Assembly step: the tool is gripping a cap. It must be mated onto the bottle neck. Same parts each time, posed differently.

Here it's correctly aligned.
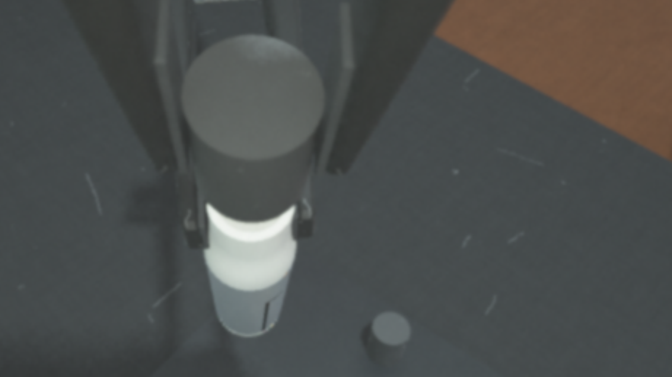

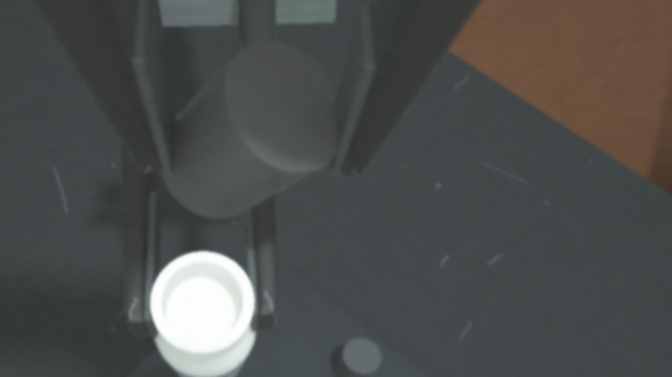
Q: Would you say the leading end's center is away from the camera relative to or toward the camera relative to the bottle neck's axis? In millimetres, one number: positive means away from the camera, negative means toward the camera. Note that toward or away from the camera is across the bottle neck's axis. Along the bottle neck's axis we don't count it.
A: 29

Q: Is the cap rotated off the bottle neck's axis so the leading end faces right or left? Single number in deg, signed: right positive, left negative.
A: -25

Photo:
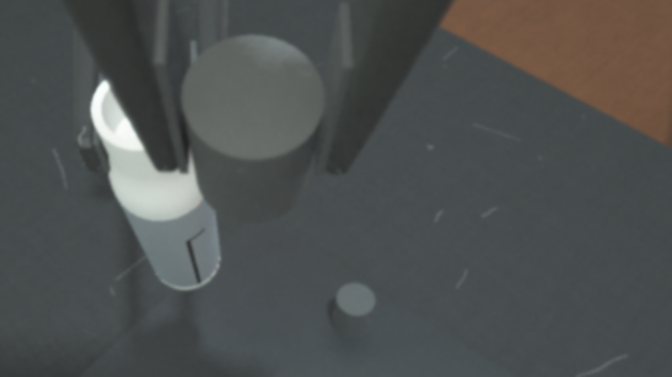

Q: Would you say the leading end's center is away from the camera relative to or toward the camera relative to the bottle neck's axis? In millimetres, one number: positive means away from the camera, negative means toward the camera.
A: -20

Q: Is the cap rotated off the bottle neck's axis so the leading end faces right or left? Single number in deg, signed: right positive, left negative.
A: 0

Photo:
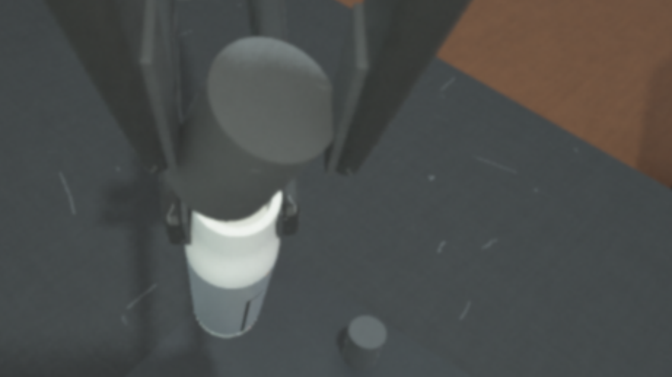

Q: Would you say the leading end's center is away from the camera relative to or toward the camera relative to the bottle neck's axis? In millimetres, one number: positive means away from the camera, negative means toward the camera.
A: 0

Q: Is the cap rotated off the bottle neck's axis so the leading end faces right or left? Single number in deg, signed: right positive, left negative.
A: -17

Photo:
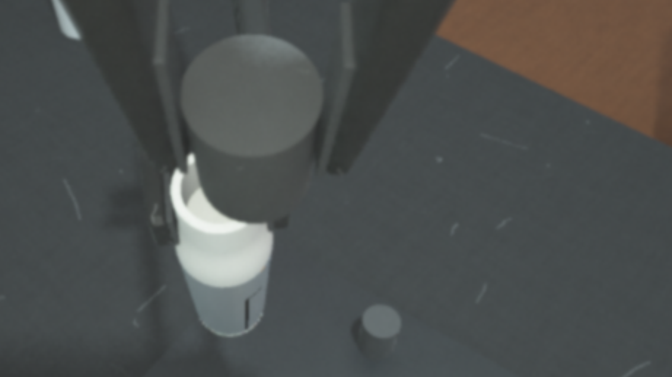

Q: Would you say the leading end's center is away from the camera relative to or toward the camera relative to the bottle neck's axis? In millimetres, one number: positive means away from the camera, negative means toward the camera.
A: 1

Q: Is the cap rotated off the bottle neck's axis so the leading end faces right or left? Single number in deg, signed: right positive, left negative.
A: 2

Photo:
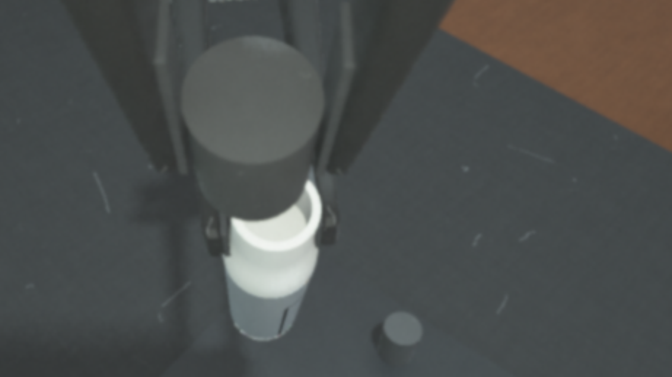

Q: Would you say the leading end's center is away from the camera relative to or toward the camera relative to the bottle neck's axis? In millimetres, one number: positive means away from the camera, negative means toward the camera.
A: 4

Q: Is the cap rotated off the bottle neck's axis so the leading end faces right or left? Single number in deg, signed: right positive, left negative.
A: 0

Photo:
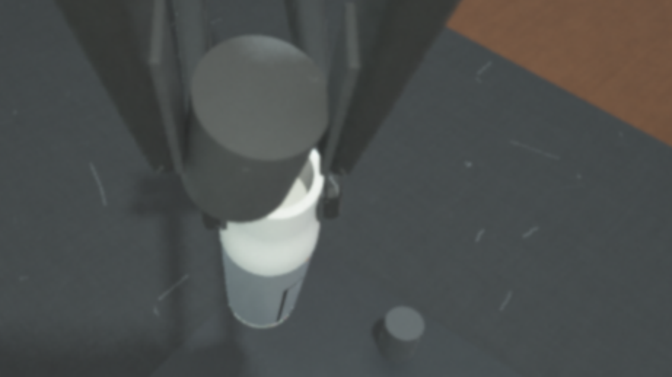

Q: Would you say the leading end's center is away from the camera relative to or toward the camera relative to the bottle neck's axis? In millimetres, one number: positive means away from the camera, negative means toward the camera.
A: -1

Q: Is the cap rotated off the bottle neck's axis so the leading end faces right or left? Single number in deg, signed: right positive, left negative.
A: -9
